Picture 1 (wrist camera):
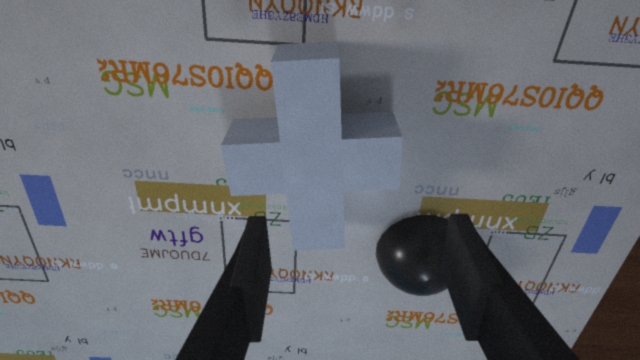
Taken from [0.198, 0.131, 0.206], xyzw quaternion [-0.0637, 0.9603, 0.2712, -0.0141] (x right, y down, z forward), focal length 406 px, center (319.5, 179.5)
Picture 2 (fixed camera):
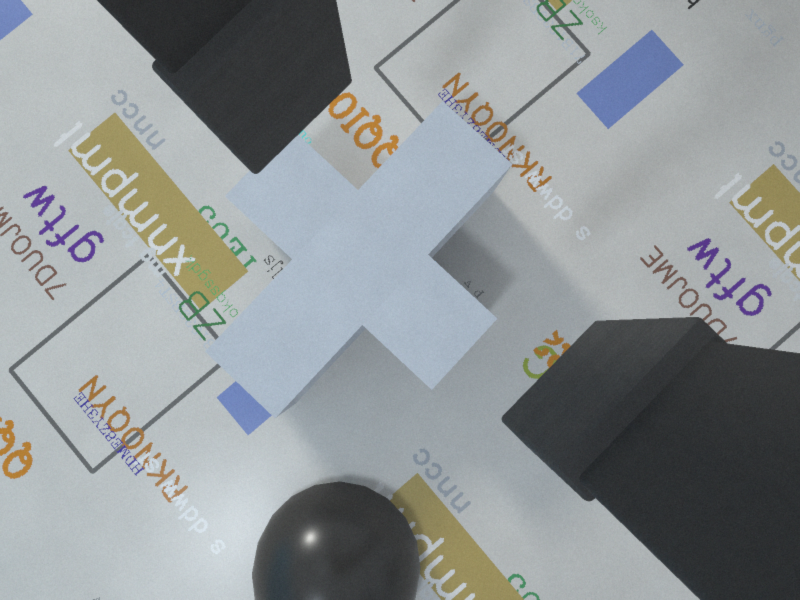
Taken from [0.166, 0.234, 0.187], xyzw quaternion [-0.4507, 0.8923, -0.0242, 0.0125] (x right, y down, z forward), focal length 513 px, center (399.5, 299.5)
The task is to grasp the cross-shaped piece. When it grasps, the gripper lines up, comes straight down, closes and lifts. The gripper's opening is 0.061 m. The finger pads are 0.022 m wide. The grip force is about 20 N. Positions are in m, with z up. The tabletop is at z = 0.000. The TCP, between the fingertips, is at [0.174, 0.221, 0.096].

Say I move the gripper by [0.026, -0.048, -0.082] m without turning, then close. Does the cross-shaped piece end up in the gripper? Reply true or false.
true

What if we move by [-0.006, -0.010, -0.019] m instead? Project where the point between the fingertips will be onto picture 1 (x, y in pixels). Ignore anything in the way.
[372, 191]

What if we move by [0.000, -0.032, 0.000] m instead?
[374, 163]

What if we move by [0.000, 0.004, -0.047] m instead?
[347, 182]

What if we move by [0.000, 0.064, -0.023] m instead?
[329, 313]
